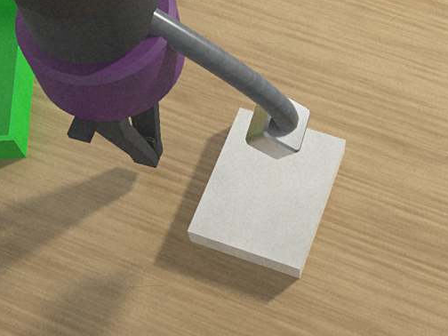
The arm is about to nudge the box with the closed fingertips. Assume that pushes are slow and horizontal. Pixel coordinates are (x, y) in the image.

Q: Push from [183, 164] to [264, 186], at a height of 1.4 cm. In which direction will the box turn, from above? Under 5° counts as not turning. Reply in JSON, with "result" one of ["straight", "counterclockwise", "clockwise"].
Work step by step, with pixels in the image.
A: In the image, it goes mostly right.
The center of mass is at [268, 190].
The push's line passes through the center of mass.
Pushing right, through the center of mass, slides it with almost no turn.
Answer: {"result": "straight"}
